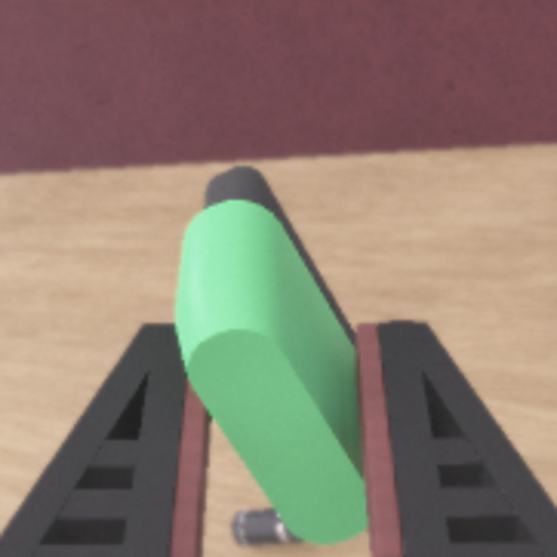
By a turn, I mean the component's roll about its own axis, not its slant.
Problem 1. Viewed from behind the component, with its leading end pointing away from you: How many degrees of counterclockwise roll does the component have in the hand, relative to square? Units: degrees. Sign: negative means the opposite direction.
+27
